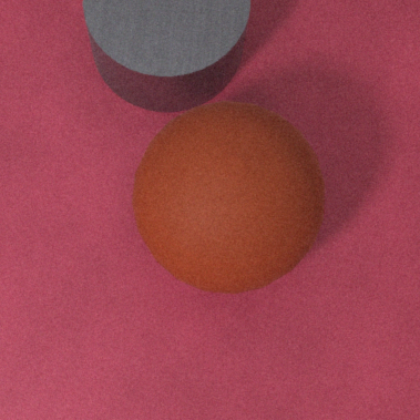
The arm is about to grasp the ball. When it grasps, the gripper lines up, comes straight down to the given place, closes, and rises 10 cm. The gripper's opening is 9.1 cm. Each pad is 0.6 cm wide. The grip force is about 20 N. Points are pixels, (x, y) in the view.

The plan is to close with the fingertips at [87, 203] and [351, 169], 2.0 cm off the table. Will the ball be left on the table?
No
